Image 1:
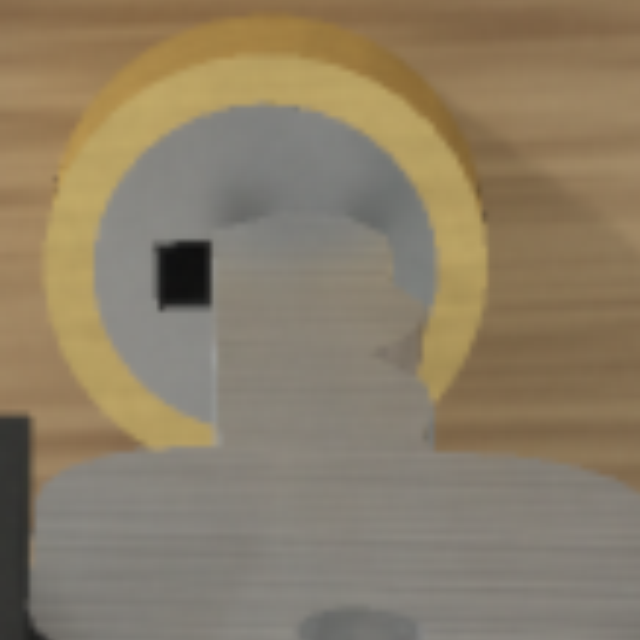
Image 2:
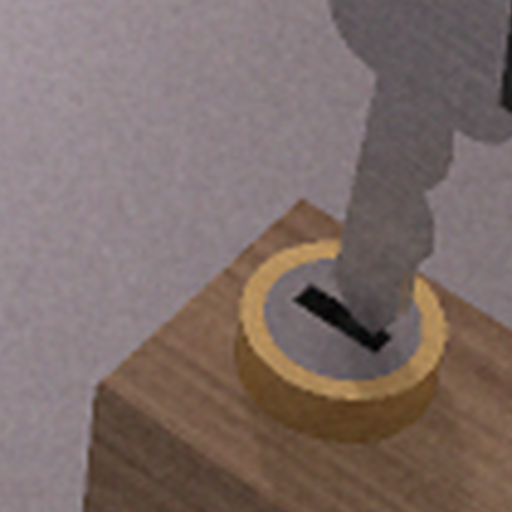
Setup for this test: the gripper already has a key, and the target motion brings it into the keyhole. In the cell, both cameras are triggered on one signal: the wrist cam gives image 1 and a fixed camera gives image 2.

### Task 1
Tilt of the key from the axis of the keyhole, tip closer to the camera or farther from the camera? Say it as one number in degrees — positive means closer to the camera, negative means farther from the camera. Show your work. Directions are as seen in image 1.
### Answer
If it were straight, the key would be seen about 18° from end-on
It's seen about 17° from end-on
Its rear end leans 18 - 17 = 1° closer to the camera, so its tip points farther from the camera
=> -1
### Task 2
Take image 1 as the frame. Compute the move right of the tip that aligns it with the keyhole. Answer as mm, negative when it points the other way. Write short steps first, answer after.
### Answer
Tip at (310, 237), keyhole at (264, 271)
Gap along the axis ≈ 0.2 mm
Pushed straight in, it lands at (310, 236)
Its miss has a component of 45.3 px right
Scale that way ≈ 24.3 px/mm
Offset = 45.3 / 24.3 = 1.9 mm
=> -1.9
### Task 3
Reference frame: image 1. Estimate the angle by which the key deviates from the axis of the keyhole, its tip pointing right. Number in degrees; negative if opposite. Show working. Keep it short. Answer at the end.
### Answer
Tip at (310, 237)
30 mm back along its center line: (338, 492)
If it were straight, that would be at (309, 505)
The difference has a component of 29.2 px right
At about 29.1 px/mm, that's 29.2 / 29.1 = 1.0 mm
Its rear end leans asin(1.0 / 30) = 2° that way, so its tip points left
=> -2
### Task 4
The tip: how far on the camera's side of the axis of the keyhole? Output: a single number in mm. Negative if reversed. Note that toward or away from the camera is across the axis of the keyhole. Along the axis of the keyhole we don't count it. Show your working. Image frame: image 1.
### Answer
Image 1: tip at (310, 237), keyhole at (264, 271)
Image 2: tip at (370, 320), keyhole at (342, 318)
Let g be the gap along the axis, d the offset away from image 1's camera, and s the offset to the right in image 1
s ≈ 1.9 mm
In image 1 it looks -1.4 mm out along the axis: 0.31 g + 0.95 d - 0.02 s = -1.4
In image 2 it looks 0.4 mm out along the axis: 0.66 g - 0.64 d - 0.4 s = 0.4
Solving: g = 0.3 mm, d = -1.5 mm
=> 1.5
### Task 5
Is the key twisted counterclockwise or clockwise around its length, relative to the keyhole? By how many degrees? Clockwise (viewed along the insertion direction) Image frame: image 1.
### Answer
Clockwise, 5°
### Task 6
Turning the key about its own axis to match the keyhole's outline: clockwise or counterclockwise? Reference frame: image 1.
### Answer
Counterclockwise
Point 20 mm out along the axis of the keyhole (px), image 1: (258, 441)
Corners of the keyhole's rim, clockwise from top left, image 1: (153, 242), (373, 232), (375, 299), (157, 309)
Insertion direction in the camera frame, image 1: [0.06, -0.42, 0.91]
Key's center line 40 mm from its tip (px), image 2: (443, 7)
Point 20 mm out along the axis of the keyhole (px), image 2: (368, 166)
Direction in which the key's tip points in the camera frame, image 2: [-0.02, 0.78, 0.63]
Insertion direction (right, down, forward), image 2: [0.01, 0.79, 0.62]
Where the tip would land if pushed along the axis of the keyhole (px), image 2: (370, 321)
